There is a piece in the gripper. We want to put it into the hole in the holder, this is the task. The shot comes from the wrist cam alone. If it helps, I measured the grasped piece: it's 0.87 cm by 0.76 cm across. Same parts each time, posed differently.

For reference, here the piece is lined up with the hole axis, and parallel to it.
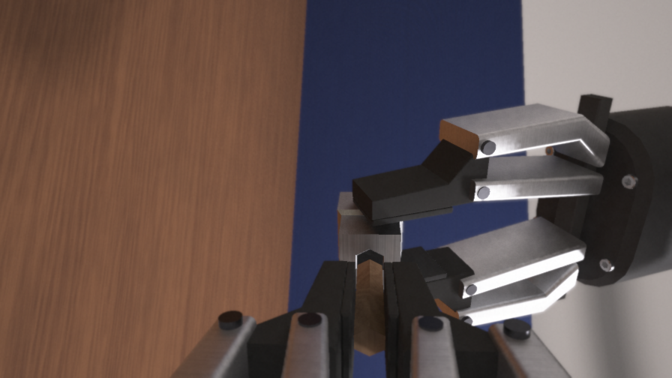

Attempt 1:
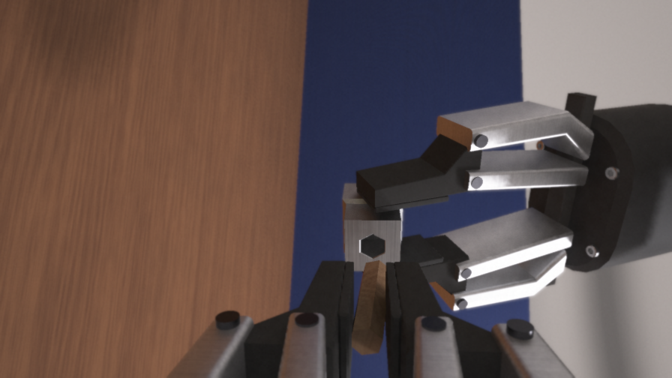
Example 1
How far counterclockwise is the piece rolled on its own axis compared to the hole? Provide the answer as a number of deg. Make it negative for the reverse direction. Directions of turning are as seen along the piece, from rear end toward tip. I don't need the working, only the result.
-13
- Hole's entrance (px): (372, 246)
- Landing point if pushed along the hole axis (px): (375, 242)
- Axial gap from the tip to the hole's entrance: 17.0 mm

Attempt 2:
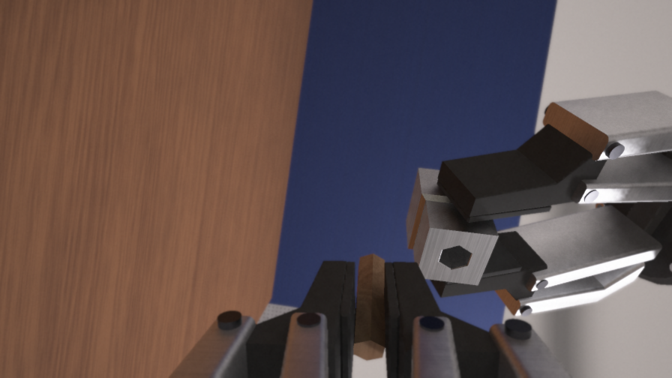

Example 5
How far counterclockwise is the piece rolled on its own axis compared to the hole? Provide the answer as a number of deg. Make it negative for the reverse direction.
1
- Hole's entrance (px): (455, 257)
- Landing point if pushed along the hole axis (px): (371, 263)
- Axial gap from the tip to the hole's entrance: 0.1 mm

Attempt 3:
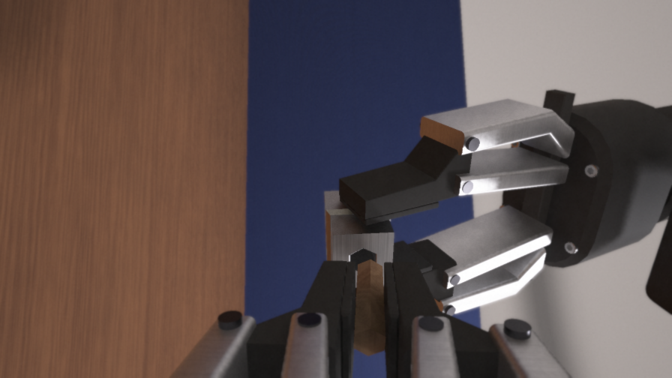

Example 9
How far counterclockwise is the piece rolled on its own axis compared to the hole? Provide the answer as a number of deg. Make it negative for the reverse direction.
-3
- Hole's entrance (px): (363, 261)
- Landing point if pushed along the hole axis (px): (367, 260)
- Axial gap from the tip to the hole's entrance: 5.6 mm

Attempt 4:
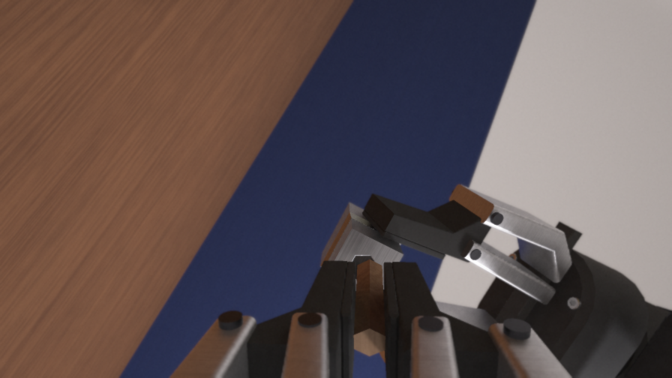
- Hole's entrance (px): (363, 267)
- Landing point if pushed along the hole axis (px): (367, 259)
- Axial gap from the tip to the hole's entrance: 9.7 mm

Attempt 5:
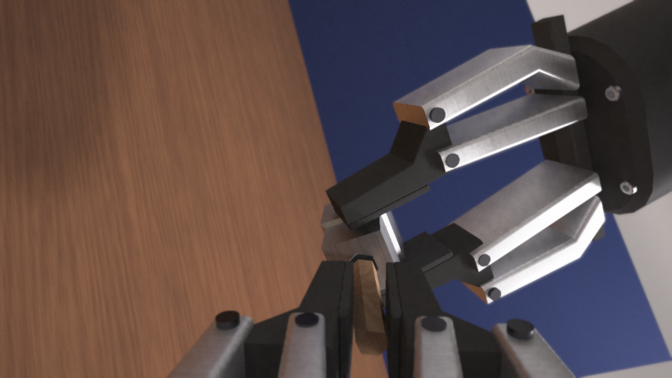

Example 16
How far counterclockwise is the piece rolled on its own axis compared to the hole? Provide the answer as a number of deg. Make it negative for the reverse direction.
-1
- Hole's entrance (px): (362, 266)
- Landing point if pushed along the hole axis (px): (362, 267)
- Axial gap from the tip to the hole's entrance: 1.7 mm

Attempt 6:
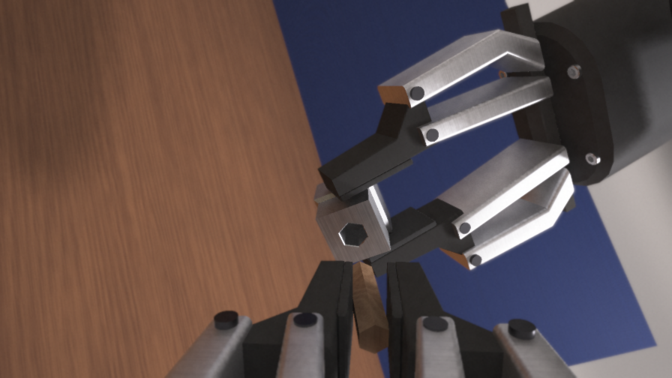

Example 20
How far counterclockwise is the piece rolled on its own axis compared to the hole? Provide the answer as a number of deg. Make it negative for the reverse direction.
-22
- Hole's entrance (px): (353, 235)
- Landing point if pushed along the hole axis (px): (359, 247)
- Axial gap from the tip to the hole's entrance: 15.6 mm

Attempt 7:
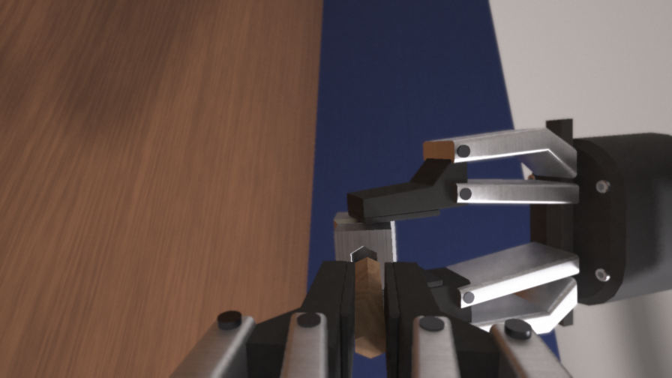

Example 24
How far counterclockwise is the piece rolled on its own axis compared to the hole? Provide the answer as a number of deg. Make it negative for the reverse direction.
-3
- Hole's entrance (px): (364, 260)
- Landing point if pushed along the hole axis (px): (368, 257)
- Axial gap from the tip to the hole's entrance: 11.6 mm
